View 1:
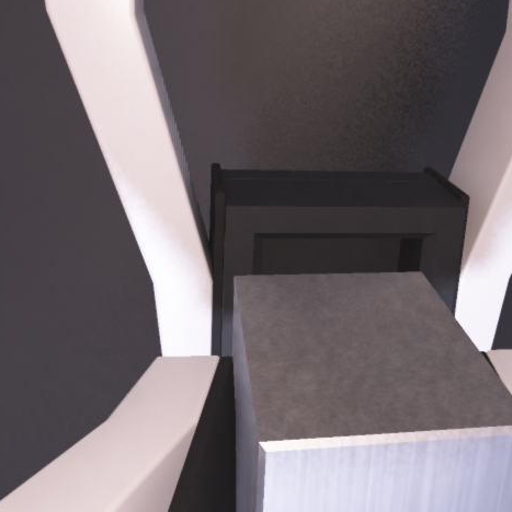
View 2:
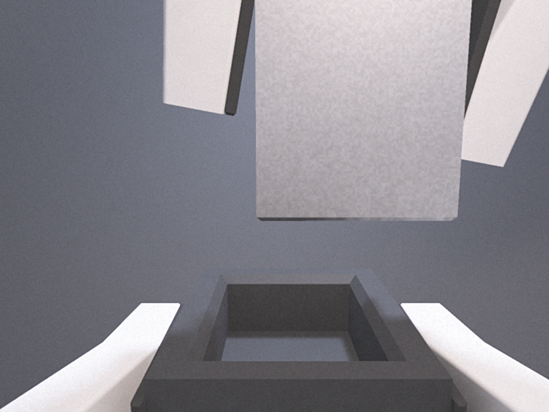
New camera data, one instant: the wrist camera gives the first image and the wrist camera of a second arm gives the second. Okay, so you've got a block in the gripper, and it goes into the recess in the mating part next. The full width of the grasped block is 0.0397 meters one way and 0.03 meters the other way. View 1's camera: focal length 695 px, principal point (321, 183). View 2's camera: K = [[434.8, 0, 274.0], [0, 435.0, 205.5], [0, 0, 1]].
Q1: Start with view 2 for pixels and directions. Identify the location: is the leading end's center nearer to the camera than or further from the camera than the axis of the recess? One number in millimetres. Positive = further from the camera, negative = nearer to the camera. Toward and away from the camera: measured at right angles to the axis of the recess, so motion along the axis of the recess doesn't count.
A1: -6
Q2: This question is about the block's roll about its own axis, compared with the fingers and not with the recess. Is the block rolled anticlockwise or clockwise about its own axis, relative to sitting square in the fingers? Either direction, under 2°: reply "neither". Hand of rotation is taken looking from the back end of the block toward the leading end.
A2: clockwise
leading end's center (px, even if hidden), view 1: (321, 380)
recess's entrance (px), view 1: (338, 337)
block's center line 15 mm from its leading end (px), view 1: (340, 439)
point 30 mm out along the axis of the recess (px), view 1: (376, 432)
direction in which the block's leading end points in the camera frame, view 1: [-0.18, -0.31, 0.93]
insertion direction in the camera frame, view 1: [-0.18, -0.31, 0.93]
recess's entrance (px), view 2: (291, 307)
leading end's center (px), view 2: (336, 202)
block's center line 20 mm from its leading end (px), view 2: (339, 96)
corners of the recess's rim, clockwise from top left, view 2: (227, 276), (349, 276), (391, 355), (200, 355)
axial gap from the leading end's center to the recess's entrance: 24 mm
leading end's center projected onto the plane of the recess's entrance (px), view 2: (334, 319)
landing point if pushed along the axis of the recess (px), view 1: (299, 310)
